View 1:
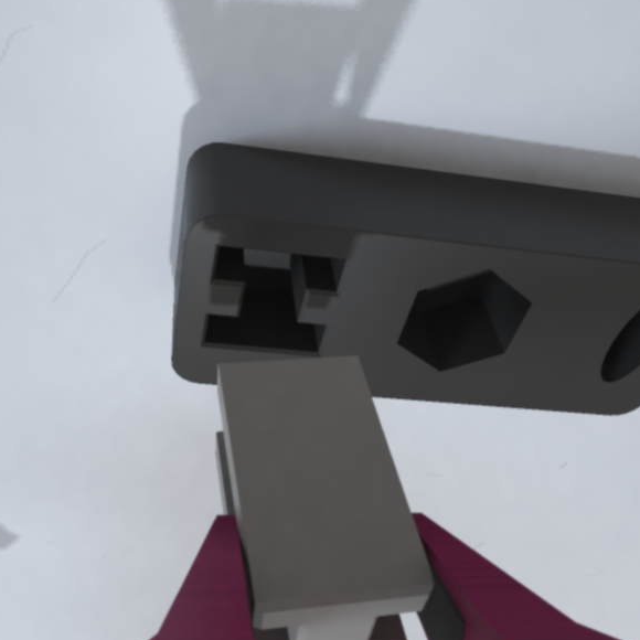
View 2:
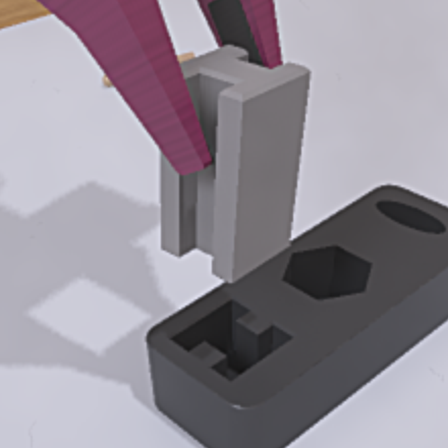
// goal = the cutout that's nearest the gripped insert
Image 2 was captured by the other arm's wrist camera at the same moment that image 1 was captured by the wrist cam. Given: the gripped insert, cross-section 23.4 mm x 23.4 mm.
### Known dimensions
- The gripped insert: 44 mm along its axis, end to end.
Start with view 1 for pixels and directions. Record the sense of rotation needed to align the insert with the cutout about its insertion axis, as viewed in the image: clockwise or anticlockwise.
clockwise

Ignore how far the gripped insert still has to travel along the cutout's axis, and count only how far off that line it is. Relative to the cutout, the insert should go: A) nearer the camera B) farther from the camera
B

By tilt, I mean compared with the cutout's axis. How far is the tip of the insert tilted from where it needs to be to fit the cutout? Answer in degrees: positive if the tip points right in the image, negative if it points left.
-5.3°

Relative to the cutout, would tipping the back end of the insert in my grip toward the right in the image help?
No
